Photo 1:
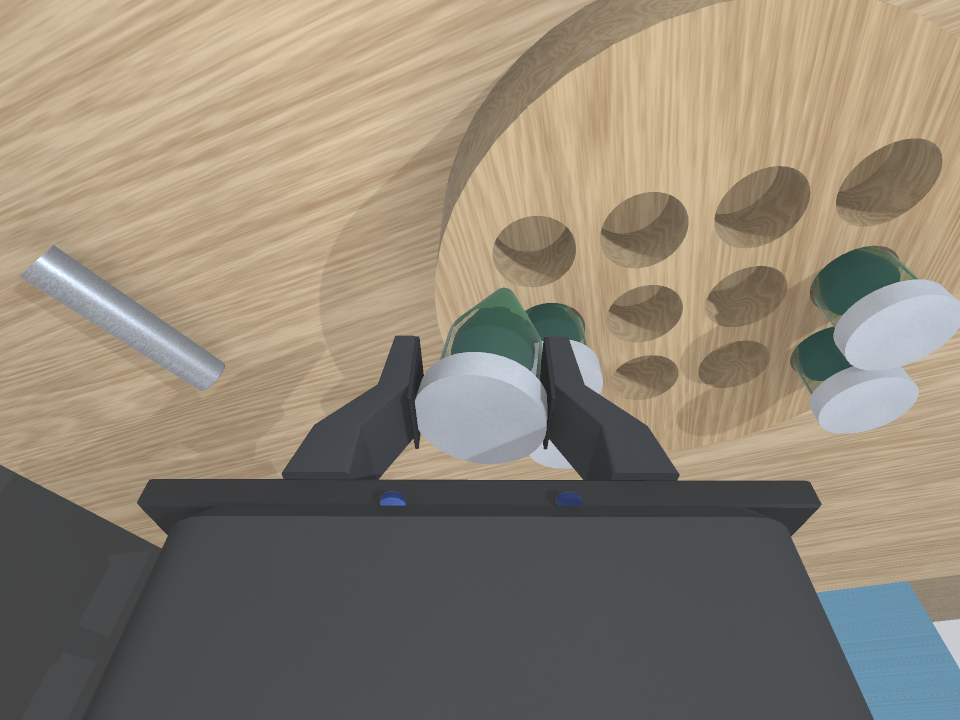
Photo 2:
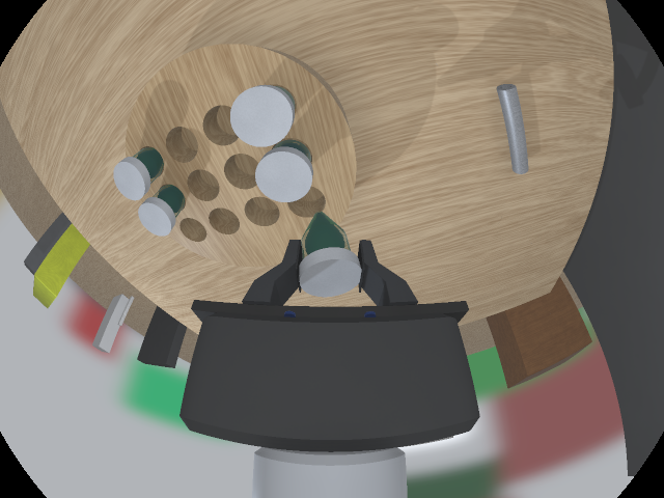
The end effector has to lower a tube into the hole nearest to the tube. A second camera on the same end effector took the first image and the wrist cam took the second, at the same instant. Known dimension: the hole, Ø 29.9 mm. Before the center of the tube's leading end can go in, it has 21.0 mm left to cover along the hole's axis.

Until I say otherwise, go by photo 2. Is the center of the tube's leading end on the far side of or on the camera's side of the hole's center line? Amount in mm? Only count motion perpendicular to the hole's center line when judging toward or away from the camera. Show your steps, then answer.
Photo 2: tip at (319, 215), hole at (306, 202)
Photo 1: tip at (504, 296), hole at (534, 253)
Let g be the gap along the axis, d the offset away from photo 2's camera, and s the offset to the right in photo 2
s ≈ 10.6 mm
In photo 2 it looks 7.6 mm out along the axis: 0.56 g + 0.83 d - 0.04 s = 7.6
In photo 1 it looks 12.4 mm out along the axis: 0.55 g - 0.79 d - 0.26 s = 12.4
Solving: g = 21.0 mm, d = -4.5 mm
Answer: 4.5 mm to the camera's side
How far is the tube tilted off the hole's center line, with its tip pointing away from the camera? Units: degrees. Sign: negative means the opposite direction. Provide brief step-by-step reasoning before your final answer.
Tip at (319, 215)
50 mm back along its center line: (330, 272)
If it were straight, that would be at (316, 271)
The difference has a component of 1.2 px away from the camera
At about 1.19 px/mm, that's 1.2 / 1.19 = 1.0 mm
Its rear end leans asin(1.0 / 50) = 1° that way, so its tip points towards the camera
Answer: -1
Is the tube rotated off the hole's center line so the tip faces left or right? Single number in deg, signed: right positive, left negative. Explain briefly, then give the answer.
Tip at (319, 215)
50 mm back along its center line: (330, 272)
If it were straight, that would be at (316, 271)
The difference has a component of 14.2 px right
At about 1.85 px/mm, that's 14.2 / 1.85 = 7.7 mm
Its rear end leans asin(7.7 / 50) = 9° that way, so its tip points left
Answer: -9
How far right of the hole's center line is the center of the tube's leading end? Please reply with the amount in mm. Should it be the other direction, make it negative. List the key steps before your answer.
Tip at (319, 215), hole at (306, 202)
Gap along the axis ≈ 21.0 mm
Pushed straight in, it lands at (320, 198)
Its miss has a component of 13.8 px right
Scale that way ≈ 1.31 px/mm
Offset = 13.8 / 1.31 = 10.5 mm
Answer: +10.5
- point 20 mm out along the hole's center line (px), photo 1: (538, 287)
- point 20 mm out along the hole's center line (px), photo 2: (304, 217)
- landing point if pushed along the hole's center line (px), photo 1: (502, 260)
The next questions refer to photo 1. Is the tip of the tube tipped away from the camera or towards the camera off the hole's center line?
away
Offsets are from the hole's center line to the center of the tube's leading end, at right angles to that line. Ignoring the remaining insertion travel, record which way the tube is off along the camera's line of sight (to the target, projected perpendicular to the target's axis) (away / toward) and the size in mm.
Away, 1.5 mm
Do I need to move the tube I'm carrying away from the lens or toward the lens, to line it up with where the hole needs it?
I need to move it toward the lens.
